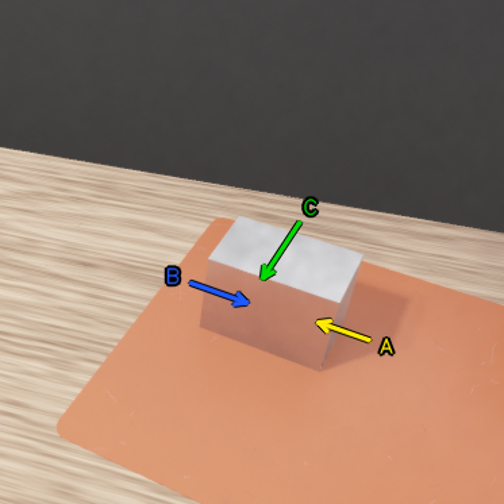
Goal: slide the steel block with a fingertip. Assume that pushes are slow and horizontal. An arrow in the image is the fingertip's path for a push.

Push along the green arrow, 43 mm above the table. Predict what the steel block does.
It slides, and turns counterclockwise by about 20° (seen from above).
